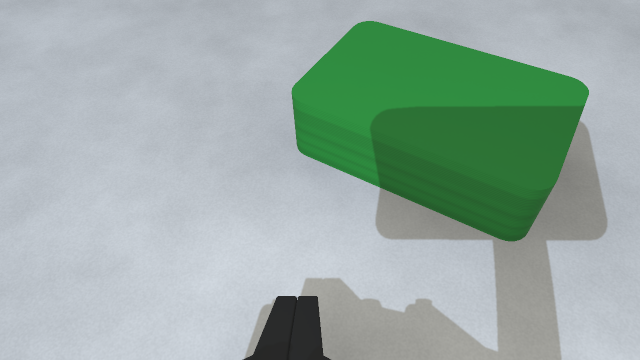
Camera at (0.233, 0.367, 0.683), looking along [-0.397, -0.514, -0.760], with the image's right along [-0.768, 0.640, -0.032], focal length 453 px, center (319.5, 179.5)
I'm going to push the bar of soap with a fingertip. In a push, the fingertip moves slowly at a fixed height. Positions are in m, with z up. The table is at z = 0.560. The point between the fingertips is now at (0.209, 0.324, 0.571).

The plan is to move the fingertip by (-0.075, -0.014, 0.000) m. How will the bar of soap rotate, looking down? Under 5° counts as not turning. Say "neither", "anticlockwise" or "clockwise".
anticlockwise

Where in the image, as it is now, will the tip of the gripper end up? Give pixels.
(448, 153)
